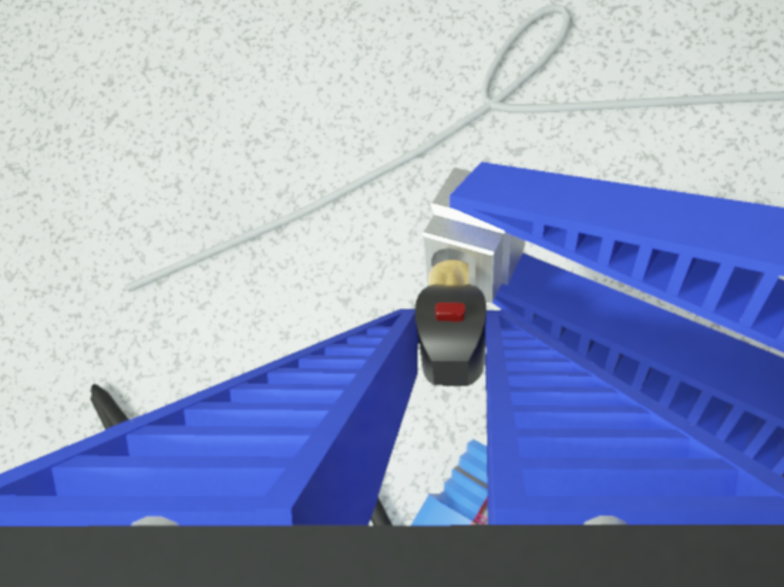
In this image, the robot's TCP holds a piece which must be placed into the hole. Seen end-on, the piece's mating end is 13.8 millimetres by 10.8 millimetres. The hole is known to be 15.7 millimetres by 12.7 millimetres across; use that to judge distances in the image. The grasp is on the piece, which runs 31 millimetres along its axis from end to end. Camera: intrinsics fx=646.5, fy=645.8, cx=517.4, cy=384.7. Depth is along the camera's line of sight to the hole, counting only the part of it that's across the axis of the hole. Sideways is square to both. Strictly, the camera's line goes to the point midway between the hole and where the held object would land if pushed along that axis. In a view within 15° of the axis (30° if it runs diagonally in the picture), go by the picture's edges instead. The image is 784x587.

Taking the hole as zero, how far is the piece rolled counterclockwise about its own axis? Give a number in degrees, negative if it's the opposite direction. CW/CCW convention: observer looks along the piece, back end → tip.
0.0

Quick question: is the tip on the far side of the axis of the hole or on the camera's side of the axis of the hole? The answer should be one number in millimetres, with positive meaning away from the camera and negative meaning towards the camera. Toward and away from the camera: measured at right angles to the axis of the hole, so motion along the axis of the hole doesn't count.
0.0

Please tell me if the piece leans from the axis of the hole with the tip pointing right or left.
Left

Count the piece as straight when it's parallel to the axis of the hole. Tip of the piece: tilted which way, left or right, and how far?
18.7° to the left
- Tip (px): (454, 277)
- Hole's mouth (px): (458, 270)
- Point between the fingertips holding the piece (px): (451, 341)
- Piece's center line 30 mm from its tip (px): (450, 369)
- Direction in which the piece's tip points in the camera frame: [-0.02, -0.84, 0.54]
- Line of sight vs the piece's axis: 47.7 degrees
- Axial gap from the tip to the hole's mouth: 2.6 mm
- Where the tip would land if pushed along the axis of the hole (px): (458, 270)
